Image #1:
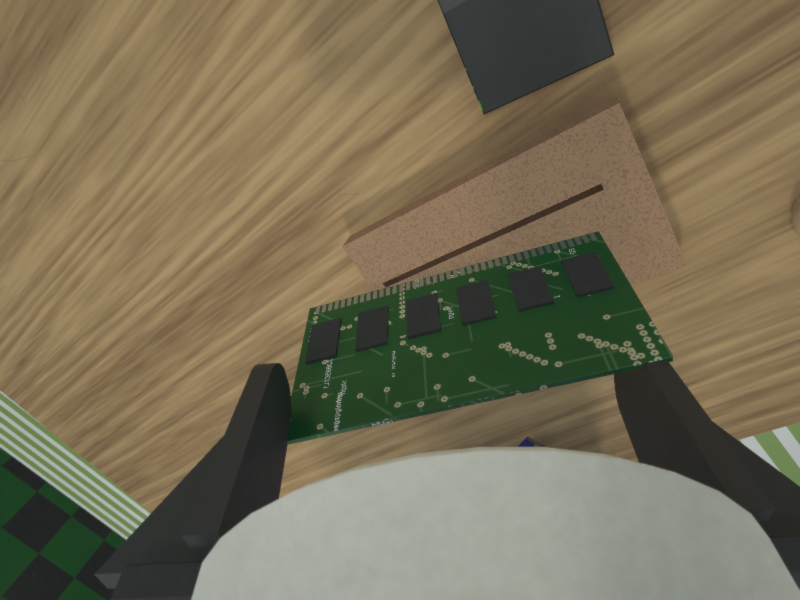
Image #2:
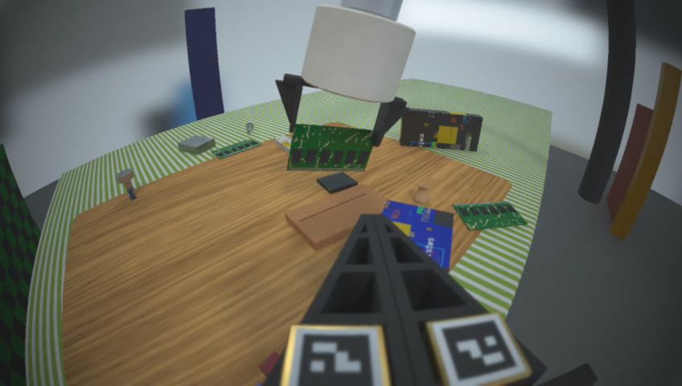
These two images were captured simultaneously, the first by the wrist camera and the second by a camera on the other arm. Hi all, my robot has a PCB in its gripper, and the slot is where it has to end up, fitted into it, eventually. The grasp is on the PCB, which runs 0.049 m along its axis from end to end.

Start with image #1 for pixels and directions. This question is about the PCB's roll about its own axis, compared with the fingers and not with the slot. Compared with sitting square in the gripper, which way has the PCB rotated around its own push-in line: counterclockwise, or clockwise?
It has rotated counterclockwise, by 14 degrees.

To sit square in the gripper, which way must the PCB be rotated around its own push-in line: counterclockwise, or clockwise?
It must be rotated clockwise, by 14 degrees.

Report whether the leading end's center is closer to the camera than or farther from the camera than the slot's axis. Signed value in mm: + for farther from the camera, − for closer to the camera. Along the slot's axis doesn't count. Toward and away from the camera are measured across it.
-6.0

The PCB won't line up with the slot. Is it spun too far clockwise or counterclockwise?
It's spun 15° too far clockwise.

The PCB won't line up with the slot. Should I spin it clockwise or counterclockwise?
Spin it 15° counterclockwise.

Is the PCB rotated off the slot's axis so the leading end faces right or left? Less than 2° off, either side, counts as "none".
left

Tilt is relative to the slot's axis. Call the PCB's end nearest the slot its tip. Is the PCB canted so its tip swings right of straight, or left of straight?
Left

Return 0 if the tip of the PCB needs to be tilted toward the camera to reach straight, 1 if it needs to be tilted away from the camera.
1

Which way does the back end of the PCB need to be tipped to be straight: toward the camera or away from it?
The back end needs to be tipped toward the camera.
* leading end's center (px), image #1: [447, 273]
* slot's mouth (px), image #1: [481, 241]
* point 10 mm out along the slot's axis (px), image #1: [478, 254]
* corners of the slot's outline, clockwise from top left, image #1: [385, 281], [596, 185], [599, 191], [388, 286]
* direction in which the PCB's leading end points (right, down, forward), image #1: [-0.01, -0.62, 0.79]
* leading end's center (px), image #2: [327, 170]
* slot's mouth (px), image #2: [334, 206]
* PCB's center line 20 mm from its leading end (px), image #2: [332, 153]
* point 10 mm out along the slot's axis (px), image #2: [334, 198]
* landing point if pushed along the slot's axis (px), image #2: [328, 203]
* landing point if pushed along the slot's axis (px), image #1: [465, 220]
